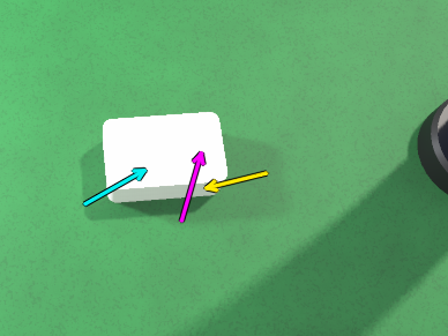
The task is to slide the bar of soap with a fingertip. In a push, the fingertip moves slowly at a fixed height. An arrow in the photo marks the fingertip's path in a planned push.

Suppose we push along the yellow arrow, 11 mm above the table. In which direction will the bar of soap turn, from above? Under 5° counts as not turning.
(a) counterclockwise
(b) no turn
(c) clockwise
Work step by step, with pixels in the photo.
The push goes from (266, 173) to (206, 187).
In the photo, it goes mostly left.
The center of mass is at (162, 157).
The push's line passes below the center of mass.
Pushing left, below the center of mass, turns it clockwise.
Answer: c
